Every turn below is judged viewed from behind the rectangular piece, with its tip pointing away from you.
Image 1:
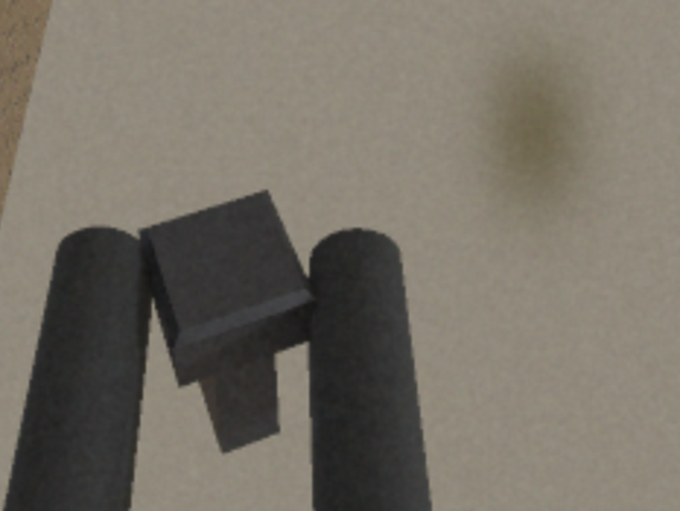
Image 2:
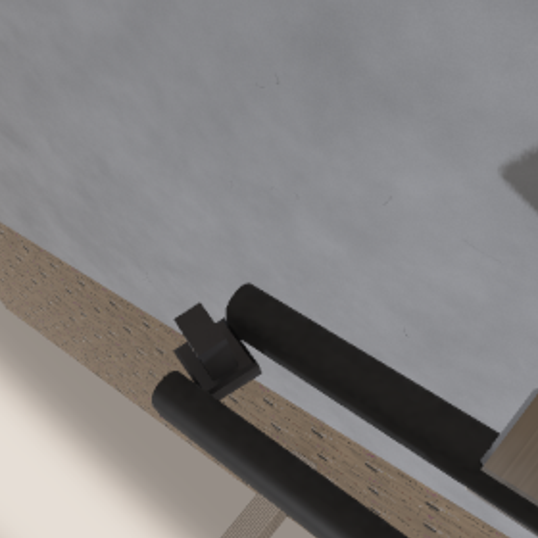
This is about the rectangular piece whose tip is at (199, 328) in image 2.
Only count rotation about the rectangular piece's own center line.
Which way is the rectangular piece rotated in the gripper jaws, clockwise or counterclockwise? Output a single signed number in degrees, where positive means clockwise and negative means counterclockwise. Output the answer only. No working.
-20
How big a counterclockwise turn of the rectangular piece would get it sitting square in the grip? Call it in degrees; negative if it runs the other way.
-20
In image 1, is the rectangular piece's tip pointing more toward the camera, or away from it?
Away
